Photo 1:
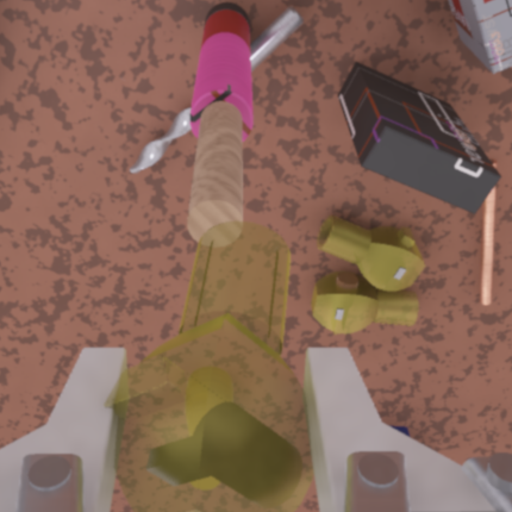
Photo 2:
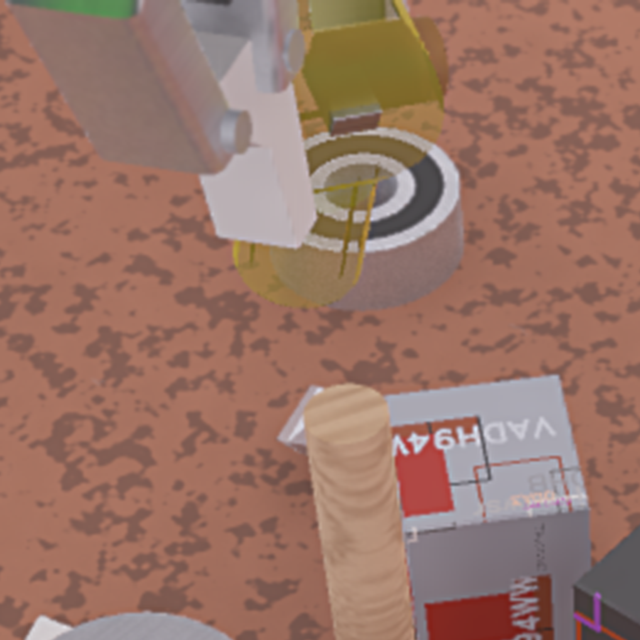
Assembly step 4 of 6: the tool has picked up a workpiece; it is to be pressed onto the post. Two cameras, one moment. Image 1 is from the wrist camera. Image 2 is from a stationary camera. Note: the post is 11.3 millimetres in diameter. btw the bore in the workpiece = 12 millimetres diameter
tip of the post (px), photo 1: (215, 224)
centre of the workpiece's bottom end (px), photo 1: (244, 252)
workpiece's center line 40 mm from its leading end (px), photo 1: (209, 475)
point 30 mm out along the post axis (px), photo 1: (209, 317)
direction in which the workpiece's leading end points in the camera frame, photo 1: [0.11, -0.69, 0.71]
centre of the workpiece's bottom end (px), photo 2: (297, 258)
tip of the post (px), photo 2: (345, 413)
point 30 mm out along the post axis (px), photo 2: (322, 236)
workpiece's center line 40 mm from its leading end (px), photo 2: (329, 40)
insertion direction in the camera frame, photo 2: [-0.03, 0.65, 0.76]
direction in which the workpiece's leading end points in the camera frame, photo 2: [-0.25, 0.49, 0.83]
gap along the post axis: 20.3 mm
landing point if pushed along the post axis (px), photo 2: (314, 375)
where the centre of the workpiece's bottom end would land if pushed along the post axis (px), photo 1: (243, 196)
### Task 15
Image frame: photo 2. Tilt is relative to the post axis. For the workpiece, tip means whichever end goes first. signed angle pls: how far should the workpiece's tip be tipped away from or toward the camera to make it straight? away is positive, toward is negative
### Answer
-12°
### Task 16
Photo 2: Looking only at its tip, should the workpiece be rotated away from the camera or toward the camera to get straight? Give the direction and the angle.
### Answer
Toward the camera, 12°
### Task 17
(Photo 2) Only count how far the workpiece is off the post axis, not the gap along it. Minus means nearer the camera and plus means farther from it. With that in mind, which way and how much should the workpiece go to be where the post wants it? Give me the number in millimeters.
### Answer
-7.9 mm
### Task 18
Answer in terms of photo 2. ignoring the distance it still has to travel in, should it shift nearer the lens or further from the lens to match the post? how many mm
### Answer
nearer the lens, 7.9 mm
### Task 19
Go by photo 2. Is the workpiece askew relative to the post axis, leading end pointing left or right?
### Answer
left
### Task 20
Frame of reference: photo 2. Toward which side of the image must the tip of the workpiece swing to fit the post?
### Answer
Right
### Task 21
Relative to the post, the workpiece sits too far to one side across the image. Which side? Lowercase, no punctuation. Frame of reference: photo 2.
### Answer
left
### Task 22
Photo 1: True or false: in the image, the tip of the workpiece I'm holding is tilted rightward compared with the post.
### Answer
True
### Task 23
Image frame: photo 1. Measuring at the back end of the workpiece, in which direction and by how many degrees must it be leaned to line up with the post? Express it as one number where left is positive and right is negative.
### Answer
-6°
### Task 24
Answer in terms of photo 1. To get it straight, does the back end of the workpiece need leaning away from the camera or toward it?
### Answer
Toward the camera
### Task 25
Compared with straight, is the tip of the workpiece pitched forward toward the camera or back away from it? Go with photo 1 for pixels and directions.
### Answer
The tip is pitched forward toward the camera.
